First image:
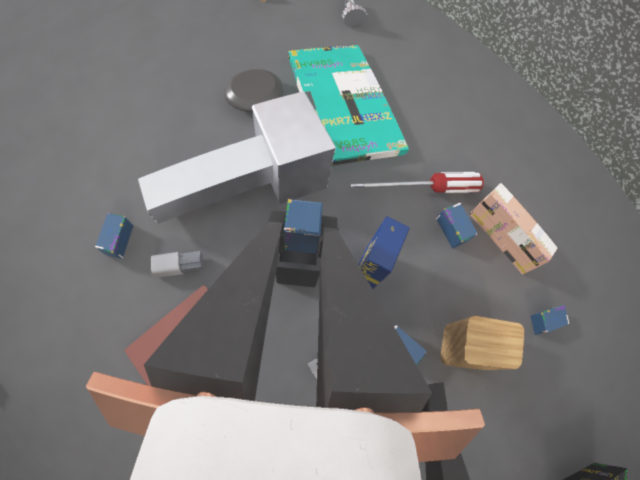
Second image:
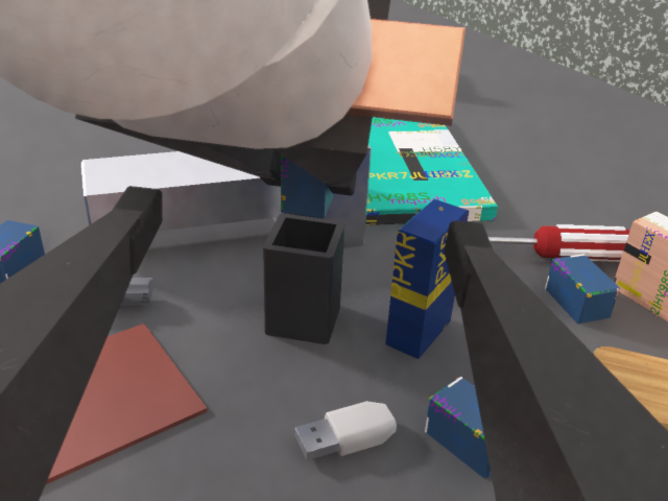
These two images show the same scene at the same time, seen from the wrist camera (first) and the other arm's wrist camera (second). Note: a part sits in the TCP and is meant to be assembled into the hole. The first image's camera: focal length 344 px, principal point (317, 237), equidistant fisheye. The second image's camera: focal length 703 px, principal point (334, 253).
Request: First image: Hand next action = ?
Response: It's lined up and straight, so guide it straight in.
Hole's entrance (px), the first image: (299, 245)
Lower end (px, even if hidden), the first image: (301, 237)
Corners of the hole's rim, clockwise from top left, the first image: (283, 226), (319, 230), (316, 265), (279, 261)
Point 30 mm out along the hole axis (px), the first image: (301, 226)
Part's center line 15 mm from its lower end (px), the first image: (302, 227)
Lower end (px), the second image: (307, 206)
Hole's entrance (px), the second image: (305, 234)
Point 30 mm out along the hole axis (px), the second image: (306, 167)
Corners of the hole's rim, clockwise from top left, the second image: (285, 217), (336, 224), (326, 252), (271, 245)
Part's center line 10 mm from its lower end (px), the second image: (307, 183)
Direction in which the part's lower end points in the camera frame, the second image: [-0.04, 0.83, 0.55]
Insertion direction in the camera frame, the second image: [-0.04, 0.83, 0.55]
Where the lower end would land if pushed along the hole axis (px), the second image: (306, 234)
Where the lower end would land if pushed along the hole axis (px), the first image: (300, 245)
